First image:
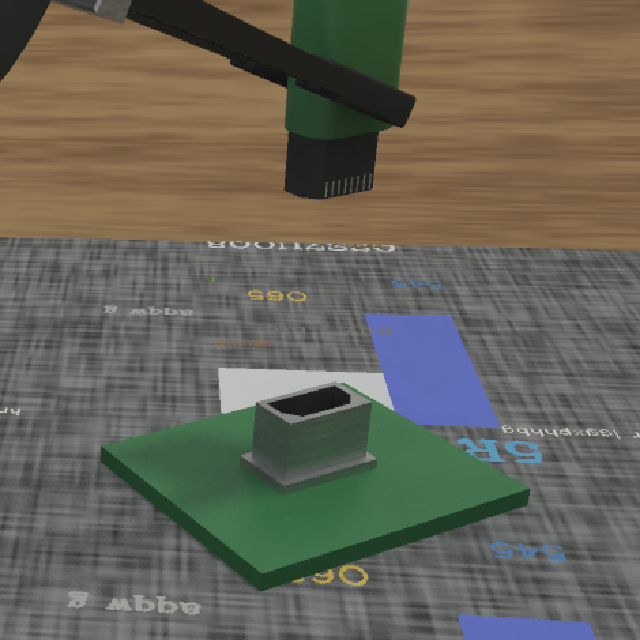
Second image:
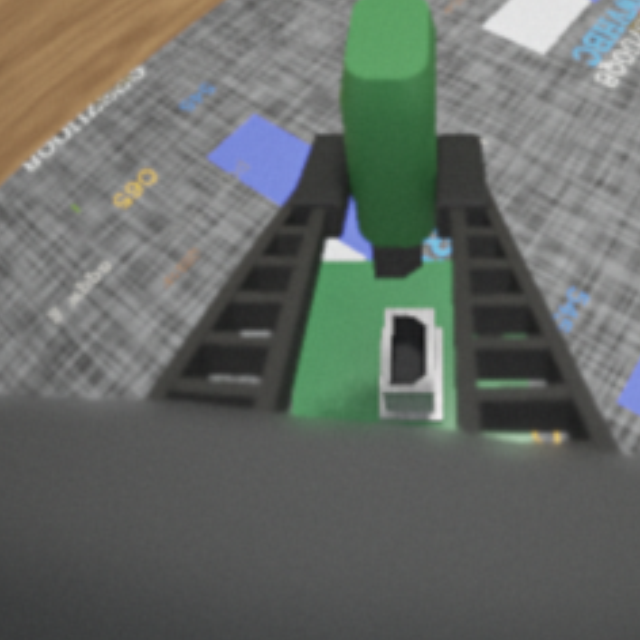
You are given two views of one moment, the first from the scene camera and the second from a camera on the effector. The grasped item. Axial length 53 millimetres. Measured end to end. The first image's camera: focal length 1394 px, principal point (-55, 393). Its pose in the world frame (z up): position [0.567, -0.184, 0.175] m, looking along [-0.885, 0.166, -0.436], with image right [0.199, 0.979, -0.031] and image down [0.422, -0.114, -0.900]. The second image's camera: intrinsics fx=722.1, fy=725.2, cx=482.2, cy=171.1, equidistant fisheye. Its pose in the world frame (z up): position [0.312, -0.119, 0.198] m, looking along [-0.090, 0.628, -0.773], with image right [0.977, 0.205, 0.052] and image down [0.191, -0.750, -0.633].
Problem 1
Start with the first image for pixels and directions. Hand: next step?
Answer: It's lined up and straight, so push it straight in.
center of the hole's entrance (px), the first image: (313, 402)
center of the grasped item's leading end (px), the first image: (333, 189)
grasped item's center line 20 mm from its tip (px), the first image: (341, 102)
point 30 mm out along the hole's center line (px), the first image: (324, 287)
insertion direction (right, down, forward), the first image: [0.03, 0.90, 0.44]
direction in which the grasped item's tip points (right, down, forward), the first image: [0.03, 0.90, 0.44]
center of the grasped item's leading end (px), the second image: (400, 236)
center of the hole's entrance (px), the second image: (409, 349)
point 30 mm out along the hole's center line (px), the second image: (404, 294)
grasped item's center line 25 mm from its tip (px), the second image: (395, 156)
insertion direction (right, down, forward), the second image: [-0.05, 0.63, 0.77]
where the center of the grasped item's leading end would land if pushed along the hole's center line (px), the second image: (409, 349)
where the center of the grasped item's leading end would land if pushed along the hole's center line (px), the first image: (313, 402)
